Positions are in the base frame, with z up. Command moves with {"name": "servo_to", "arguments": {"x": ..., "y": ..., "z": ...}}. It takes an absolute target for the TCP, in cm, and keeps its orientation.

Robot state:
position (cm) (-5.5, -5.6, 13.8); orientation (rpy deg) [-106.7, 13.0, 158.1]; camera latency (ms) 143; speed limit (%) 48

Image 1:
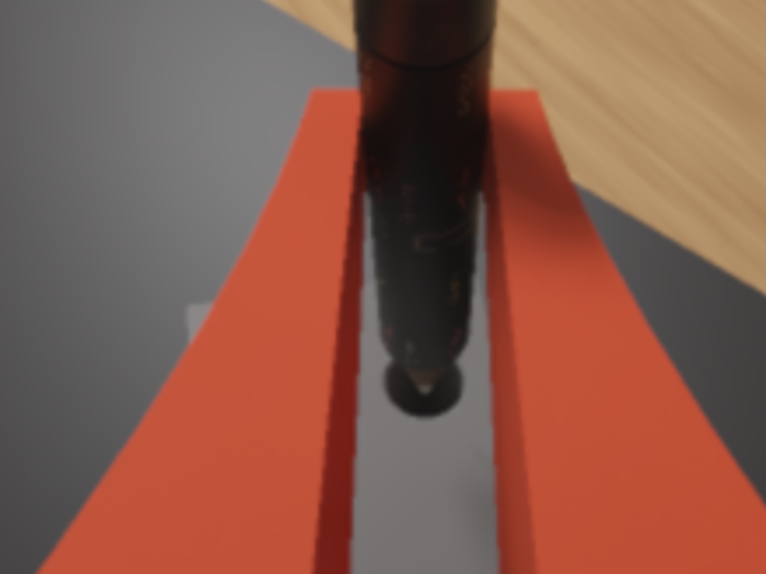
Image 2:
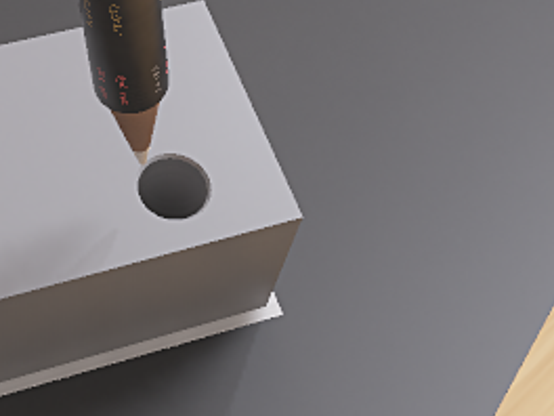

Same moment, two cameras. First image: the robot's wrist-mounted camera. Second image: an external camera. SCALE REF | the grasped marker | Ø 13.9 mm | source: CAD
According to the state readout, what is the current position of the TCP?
(-5.5, -5.6, 13.8)
